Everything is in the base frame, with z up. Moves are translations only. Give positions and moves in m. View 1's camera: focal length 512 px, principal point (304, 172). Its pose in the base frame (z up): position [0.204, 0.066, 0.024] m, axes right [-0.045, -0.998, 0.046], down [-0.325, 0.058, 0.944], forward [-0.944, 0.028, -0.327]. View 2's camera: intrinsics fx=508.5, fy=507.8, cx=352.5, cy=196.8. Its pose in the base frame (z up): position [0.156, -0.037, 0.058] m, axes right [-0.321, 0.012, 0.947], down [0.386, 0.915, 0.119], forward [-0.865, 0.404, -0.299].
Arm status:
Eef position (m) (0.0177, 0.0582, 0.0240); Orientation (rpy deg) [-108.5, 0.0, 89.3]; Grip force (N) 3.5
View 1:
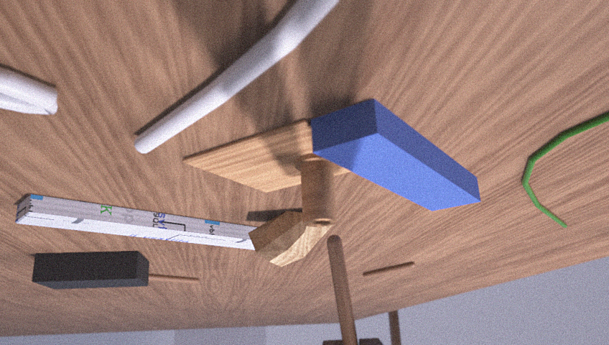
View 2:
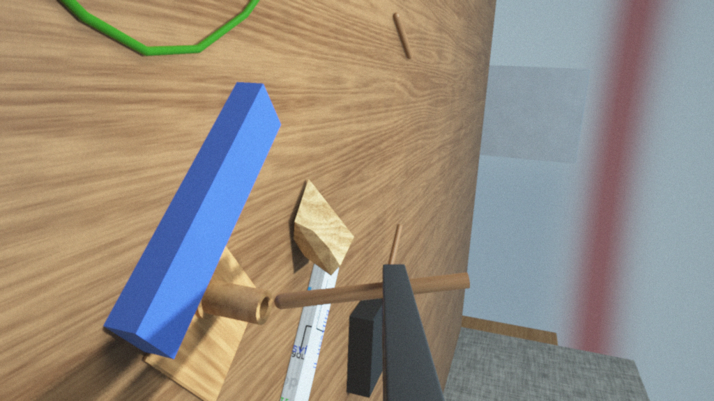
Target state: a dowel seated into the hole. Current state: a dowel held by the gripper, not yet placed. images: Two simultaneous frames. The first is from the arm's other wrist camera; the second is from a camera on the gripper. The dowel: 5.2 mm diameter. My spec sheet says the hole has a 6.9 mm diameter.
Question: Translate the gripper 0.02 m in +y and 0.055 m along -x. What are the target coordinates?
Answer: (-0.0373, 0.0782, 0.0240)
